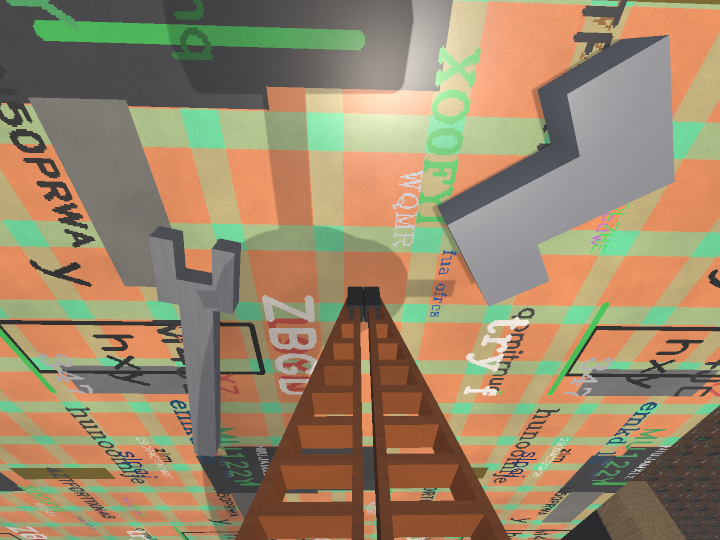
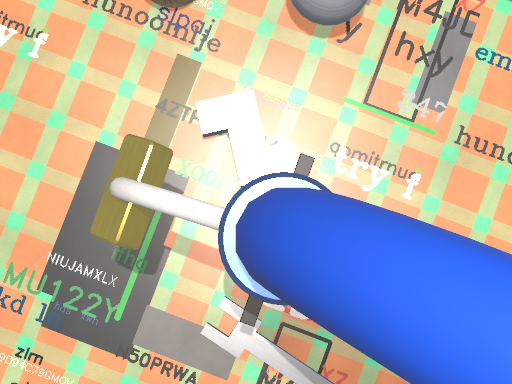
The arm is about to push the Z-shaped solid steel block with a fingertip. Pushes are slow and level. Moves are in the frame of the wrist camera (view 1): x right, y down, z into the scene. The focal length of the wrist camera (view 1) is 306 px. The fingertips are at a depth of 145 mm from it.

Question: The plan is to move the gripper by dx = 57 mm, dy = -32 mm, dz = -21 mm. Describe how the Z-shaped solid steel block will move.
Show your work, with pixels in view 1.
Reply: The push goes from (363, 294) to (505, 219).
In view 1, it goes mostly right.
The center of mass is at (544, 195).
The push's line passes through the center of mass.
Pushing right, through the center of mass, slides it with almost no turn.
Answer: It slides along with almost no turn.

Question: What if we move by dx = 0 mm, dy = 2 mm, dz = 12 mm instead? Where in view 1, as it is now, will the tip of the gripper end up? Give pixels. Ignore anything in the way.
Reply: (363, 296)

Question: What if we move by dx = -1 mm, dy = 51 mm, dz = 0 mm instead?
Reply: (360, 401)
